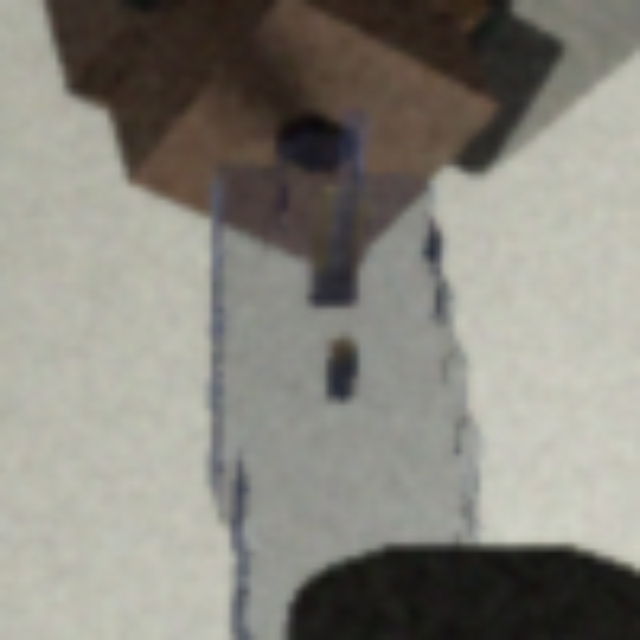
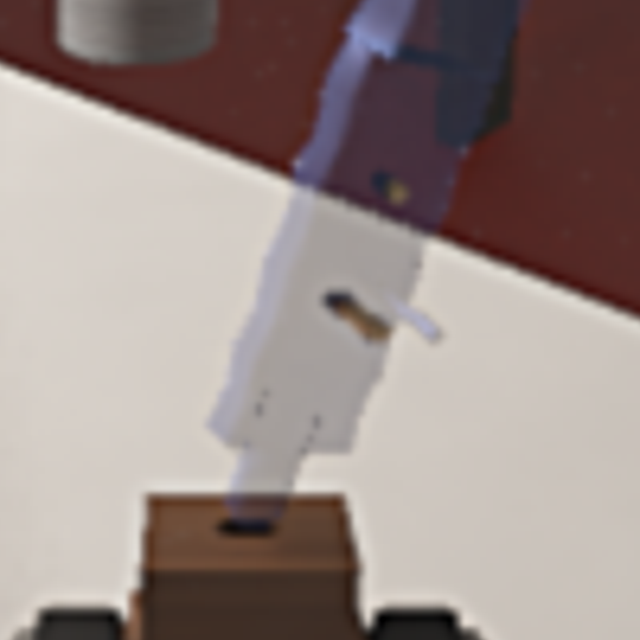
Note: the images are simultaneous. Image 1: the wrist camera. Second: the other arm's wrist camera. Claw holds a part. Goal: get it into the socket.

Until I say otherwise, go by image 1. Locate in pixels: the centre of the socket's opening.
[316, 143]
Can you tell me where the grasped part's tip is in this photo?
[317, 149]
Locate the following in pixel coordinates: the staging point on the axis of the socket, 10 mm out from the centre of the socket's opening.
[357, 253]
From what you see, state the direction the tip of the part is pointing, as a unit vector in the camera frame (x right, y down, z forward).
[-0.08, -0.58, 0.81]
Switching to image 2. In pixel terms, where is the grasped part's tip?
[248, 520]
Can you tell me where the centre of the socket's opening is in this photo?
[248, 527]
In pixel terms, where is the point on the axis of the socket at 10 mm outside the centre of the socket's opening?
[249, 405]
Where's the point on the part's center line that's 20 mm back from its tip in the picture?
[335, 289]
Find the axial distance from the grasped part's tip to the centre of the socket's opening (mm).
0.6
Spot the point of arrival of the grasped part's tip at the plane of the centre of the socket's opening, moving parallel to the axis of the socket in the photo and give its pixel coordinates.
[248, 527]
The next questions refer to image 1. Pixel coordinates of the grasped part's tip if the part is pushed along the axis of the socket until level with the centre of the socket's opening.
[315, 143]
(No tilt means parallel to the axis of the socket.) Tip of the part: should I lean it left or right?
Left.
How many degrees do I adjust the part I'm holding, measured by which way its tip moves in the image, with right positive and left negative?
-6°
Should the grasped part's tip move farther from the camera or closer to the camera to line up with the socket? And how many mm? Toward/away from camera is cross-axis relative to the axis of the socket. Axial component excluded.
0.0 mm
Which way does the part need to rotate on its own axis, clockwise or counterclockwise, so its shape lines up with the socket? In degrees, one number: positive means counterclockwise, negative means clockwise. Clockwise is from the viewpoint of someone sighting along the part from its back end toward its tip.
-31
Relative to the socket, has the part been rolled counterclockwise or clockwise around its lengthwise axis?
Counterclockwise
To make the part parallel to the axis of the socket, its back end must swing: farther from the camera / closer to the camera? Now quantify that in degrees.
18 degrees farther
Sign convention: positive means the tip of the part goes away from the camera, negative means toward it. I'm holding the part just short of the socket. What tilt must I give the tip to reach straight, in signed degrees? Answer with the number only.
-18
